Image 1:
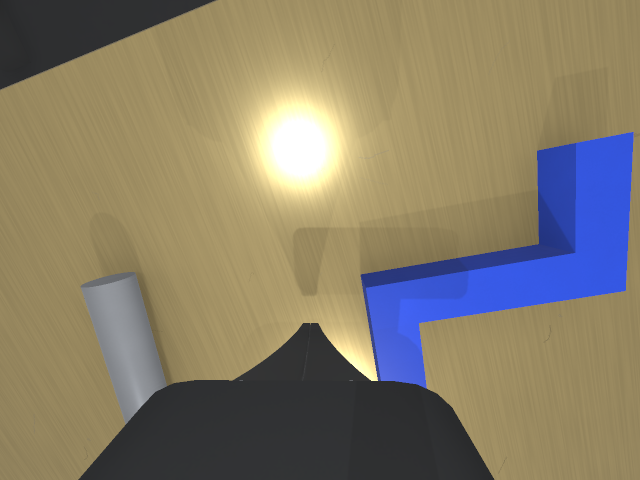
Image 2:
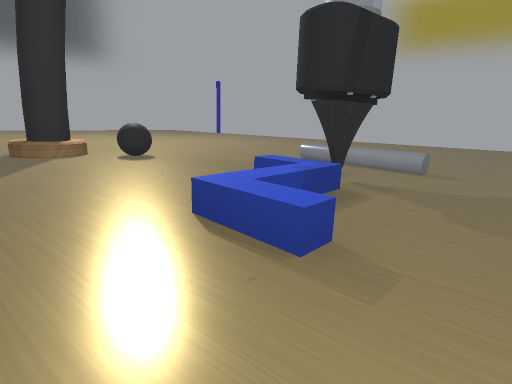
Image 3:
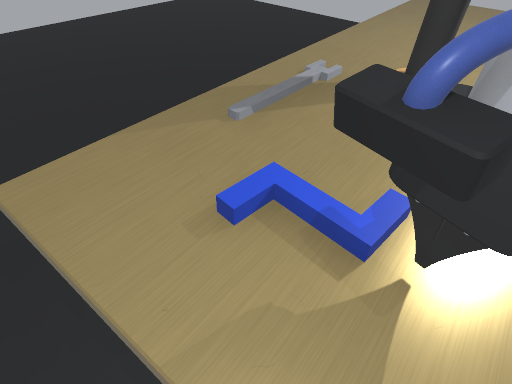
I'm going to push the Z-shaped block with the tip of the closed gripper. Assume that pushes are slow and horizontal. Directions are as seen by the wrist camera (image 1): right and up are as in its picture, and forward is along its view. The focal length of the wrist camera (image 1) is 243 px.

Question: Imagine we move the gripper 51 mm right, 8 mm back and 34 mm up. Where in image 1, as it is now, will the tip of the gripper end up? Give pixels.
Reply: (402, 271)

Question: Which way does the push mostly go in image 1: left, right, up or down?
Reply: right

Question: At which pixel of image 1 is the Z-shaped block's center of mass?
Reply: (481, 282)

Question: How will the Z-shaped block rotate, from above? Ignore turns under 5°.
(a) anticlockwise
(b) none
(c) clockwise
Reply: c

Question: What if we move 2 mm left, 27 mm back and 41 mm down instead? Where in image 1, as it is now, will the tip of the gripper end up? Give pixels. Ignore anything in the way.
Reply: (304, 432)
